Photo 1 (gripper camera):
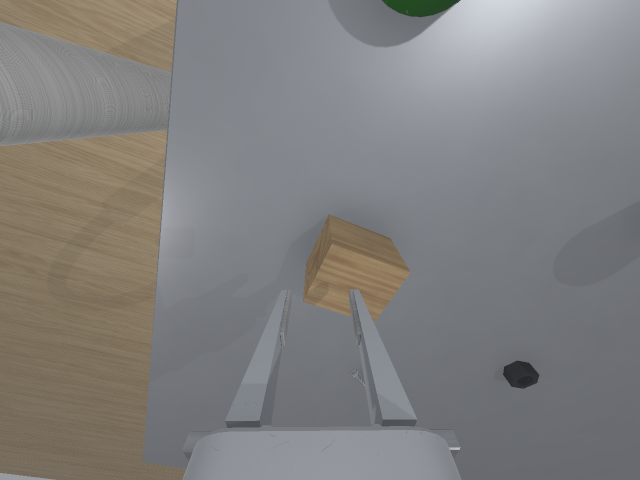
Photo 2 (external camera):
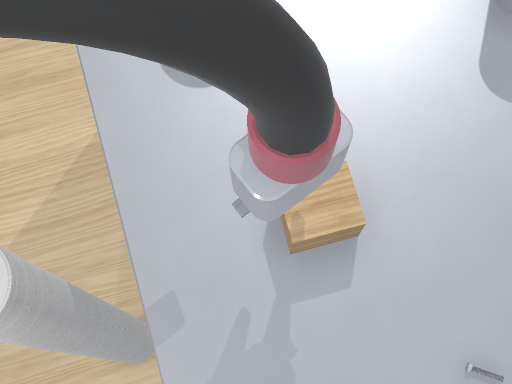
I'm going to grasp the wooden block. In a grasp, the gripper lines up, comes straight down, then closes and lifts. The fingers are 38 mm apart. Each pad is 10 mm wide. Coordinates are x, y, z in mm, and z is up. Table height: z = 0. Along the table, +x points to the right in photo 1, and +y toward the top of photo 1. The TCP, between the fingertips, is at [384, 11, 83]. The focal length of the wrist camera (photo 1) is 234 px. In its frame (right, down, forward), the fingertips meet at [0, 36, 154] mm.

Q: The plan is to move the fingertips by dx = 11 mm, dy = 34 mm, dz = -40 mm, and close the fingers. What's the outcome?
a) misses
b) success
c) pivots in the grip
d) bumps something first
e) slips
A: a

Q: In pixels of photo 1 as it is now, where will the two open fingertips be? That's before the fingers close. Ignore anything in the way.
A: [309, 222] and [360, 222]

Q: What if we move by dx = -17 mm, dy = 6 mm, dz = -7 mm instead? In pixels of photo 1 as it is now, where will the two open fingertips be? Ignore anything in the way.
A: [266, 280] and [322, 280]

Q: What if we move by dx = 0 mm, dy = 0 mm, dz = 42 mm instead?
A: [282, 351] and [358, 350]

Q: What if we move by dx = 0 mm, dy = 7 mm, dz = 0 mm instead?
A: [290, 286] and [349, 286]

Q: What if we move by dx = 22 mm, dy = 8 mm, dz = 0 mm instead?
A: [324, 285] and [383, 285]

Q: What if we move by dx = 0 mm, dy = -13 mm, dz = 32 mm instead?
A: [286, 351] and [354, 350]

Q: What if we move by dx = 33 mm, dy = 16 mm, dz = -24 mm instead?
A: [339, 255] and [392, 255]

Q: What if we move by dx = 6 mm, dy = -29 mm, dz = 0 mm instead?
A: [301, 326] and [354, 326]

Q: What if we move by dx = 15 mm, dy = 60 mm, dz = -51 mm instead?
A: [315, 184] and [367, 184]
